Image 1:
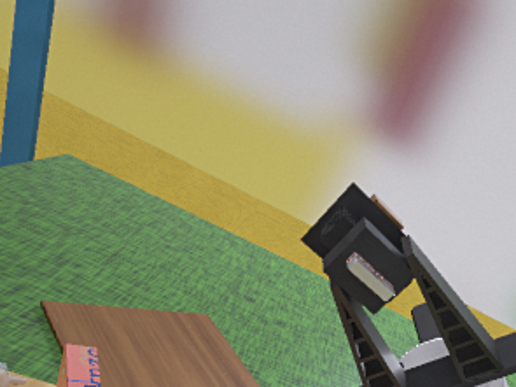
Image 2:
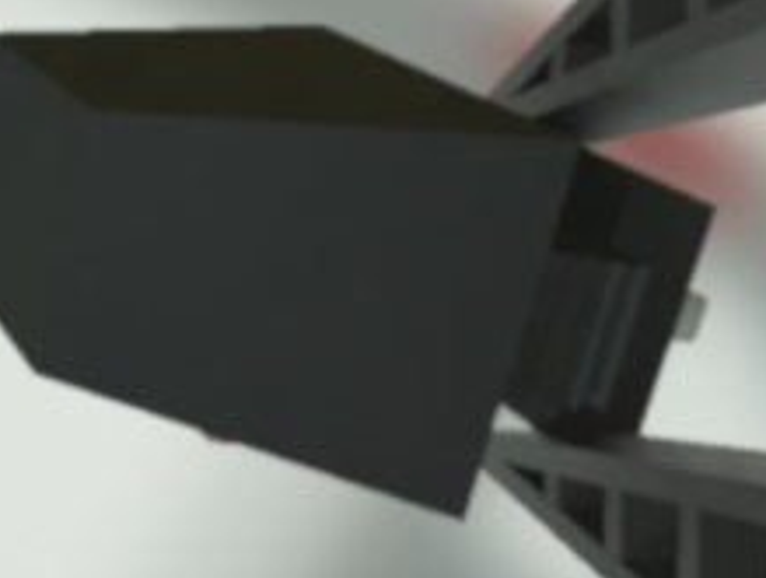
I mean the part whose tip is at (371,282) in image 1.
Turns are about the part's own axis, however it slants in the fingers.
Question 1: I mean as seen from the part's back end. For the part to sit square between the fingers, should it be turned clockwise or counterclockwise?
Counterclockwise

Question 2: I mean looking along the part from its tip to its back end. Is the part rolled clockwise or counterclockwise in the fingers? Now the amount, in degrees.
21° counterclockwise

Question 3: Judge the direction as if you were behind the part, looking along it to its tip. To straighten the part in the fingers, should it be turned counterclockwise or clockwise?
Counterclockwise

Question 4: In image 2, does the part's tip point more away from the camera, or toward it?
Away
